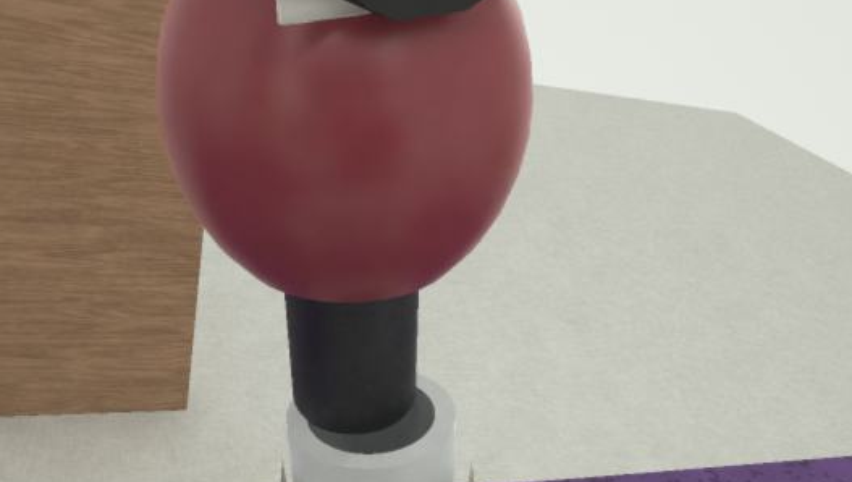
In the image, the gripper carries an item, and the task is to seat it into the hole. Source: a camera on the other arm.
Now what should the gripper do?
Shift the item 1.9 mm right and 2.8 mm closer to the camera. Then slide it straight in.
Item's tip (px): [354, 397]
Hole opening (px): [371, 412]
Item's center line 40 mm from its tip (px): [345, 59]
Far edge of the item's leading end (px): [353, 363]
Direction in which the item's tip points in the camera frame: [0.00, 0.81, 0.59]
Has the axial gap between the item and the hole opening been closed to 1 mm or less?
Yes
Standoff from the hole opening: 0.4 mm
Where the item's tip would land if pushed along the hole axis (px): [354, 399]
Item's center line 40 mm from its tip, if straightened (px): [336, 56]
